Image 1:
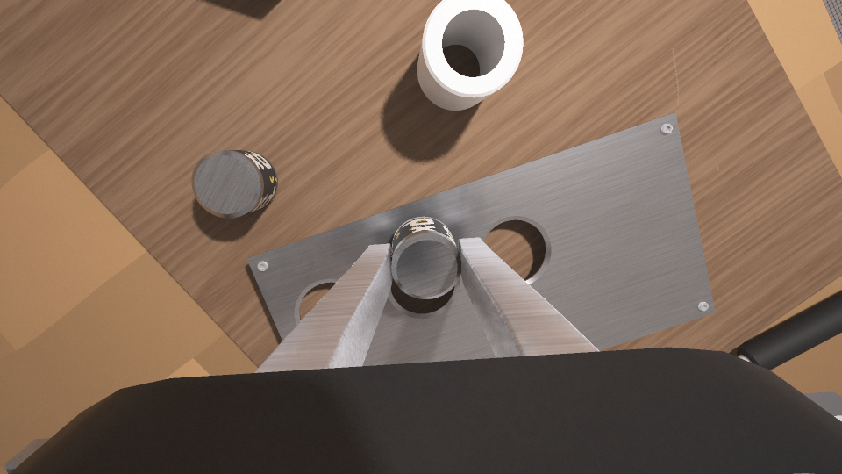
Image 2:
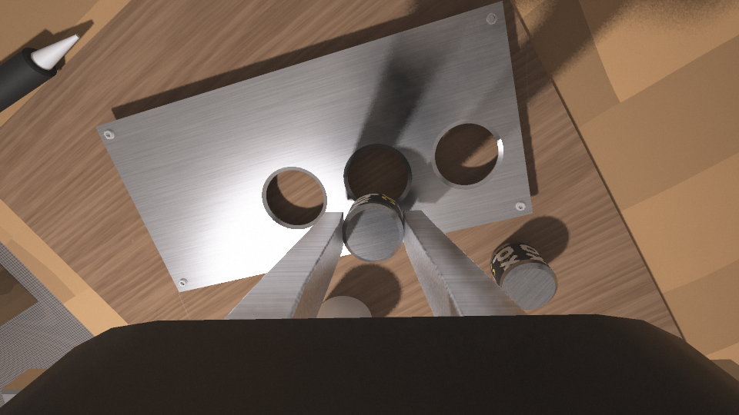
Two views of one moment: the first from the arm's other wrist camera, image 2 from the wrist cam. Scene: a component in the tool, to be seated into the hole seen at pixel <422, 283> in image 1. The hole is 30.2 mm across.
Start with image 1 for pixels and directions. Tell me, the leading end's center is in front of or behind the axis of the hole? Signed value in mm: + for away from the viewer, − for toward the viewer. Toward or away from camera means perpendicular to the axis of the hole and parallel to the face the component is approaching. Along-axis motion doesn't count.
-18.9
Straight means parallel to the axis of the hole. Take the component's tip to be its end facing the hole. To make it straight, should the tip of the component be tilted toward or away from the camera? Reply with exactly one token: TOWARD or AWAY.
AWAY
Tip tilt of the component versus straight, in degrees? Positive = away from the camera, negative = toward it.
-6°
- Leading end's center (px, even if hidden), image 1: [422, 245]
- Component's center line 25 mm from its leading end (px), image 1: [426, 265]
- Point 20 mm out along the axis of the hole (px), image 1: [425, 298]
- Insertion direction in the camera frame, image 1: [-0.05, -0.20, 0.98]
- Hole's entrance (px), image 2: [377, 178]
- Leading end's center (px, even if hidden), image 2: [375, 217]
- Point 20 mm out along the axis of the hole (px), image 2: [375, 189]
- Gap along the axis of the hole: 5.1 mm
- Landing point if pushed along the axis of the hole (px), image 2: [376, 214]
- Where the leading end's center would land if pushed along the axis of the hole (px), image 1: [422, 242]
